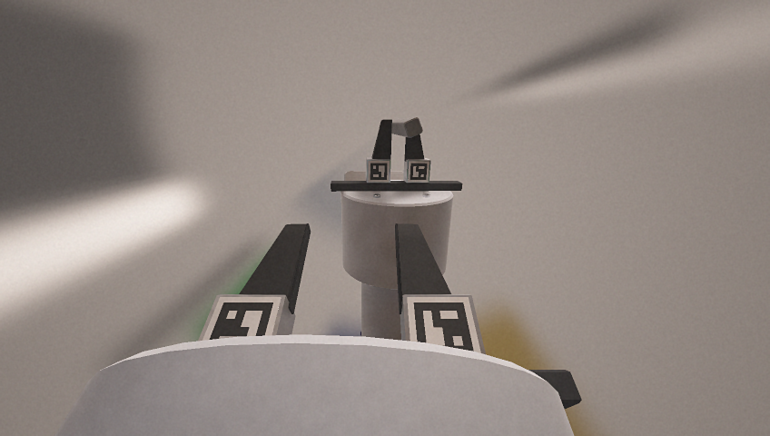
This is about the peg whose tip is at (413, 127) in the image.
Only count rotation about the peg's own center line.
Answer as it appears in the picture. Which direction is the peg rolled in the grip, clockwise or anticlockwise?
anticlockwise
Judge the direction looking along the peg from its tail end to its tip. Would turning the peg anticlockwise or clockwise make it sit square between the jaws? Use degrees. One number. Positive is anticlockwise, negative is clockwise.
23
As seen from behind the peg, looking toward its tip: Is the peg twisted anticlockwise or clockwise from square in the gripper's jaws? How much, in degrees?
23 degrees clockwise
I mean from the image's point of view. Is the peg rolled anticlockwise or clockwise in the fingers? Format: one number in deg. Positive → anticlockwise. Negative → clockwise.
23
